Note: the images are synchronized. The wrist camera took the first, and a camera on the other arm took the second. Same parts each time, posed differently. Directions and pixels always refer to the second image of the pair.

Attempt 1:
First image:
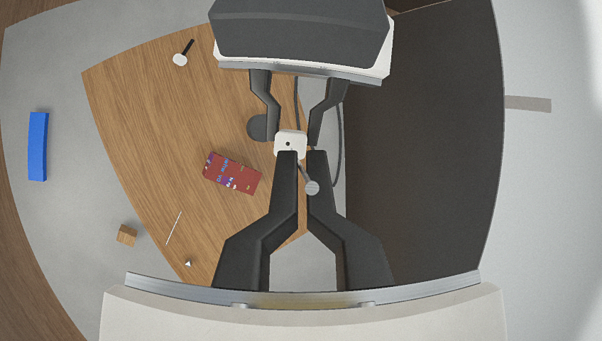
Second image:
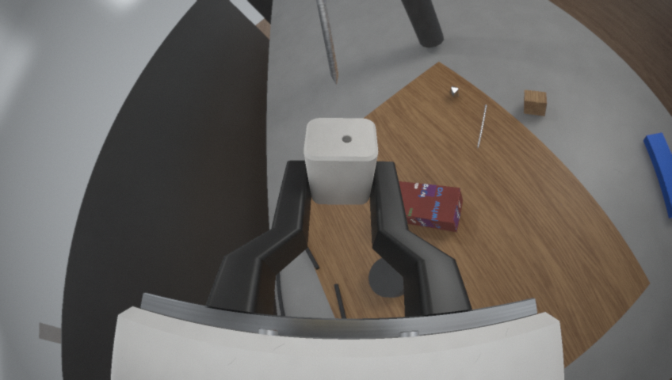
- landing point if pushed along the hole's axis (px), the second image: [336, 139]
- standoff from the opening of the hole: 21.8 mm

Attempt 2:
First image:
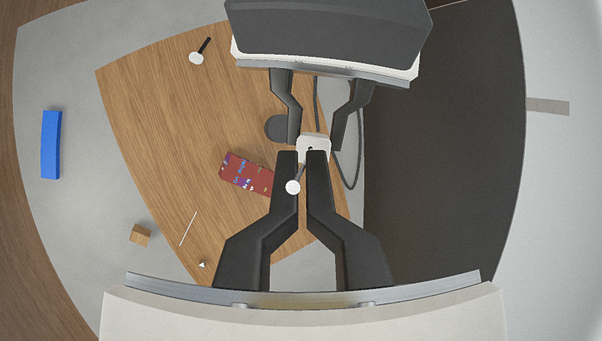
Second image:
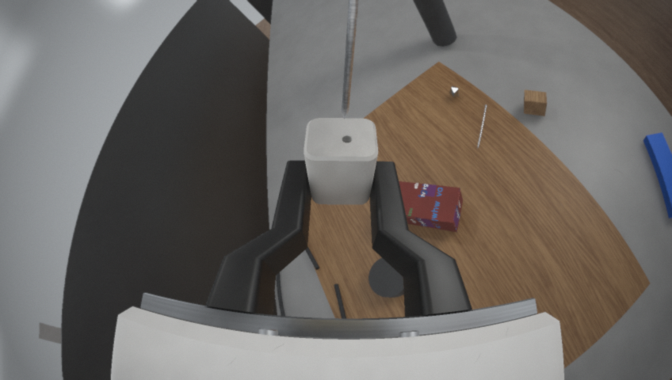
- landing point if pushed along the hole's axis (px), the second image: [343, 141]
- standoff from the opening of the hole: 10.1 mm

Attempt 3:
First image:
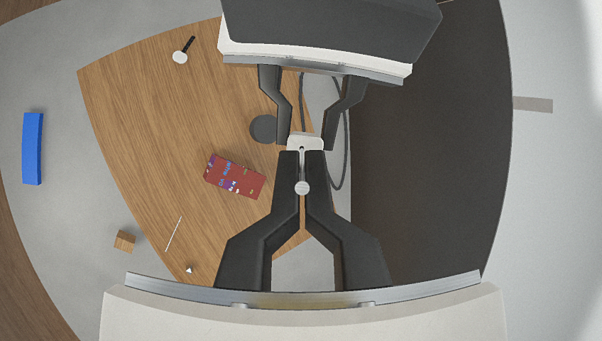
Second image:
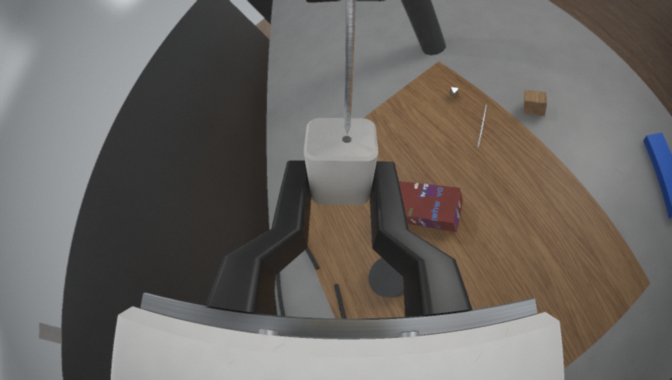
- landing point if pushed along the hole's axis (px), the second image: [347, 138]
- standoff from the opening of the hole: 2.4 mm

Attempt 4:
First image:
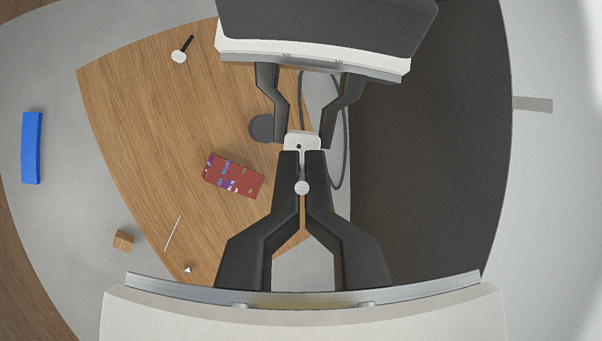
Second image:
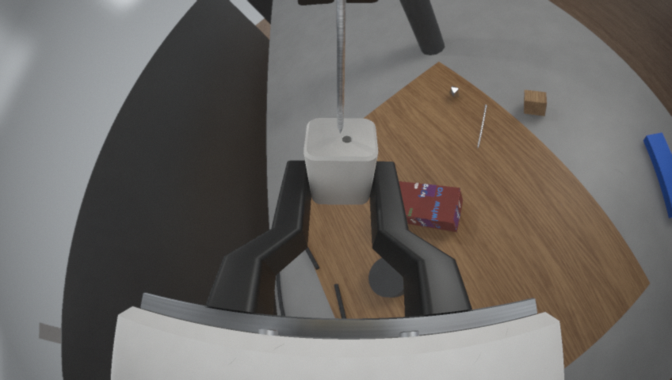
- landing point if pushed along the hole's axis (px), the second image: [340, 136]
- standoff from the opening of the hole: 1.5 mm

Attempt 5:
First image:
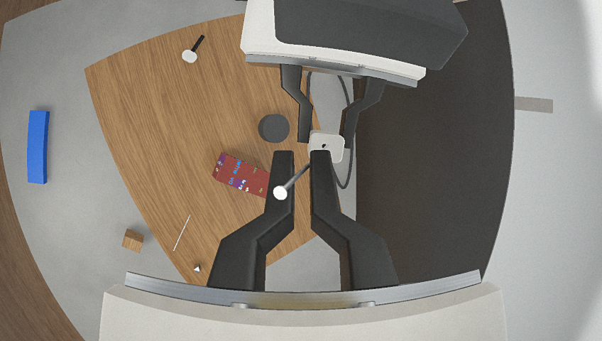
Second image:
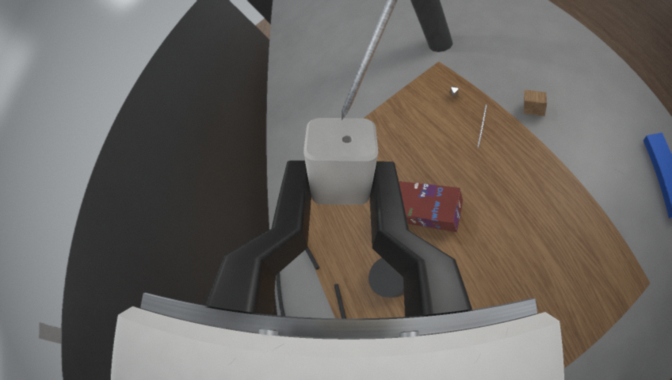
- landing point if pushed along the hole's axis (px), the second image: [341, 145]
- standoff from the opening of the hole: 11.1 mm

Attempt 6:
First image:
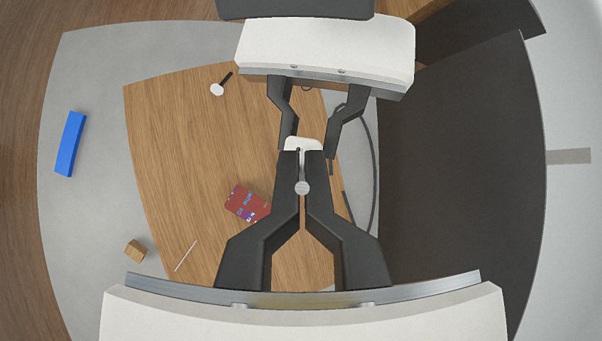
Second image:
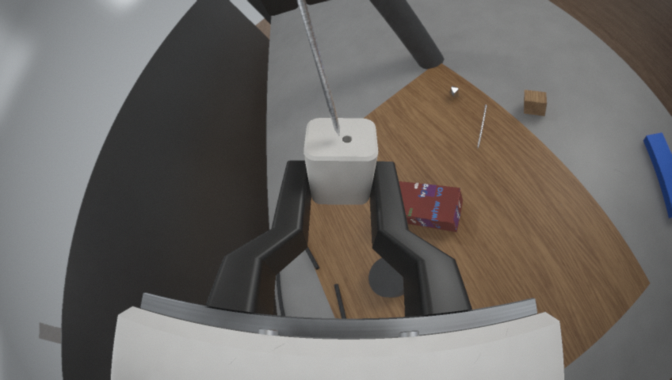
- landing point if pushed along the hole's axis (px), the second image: [339, 139]
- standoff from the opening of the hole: 1.9 mm
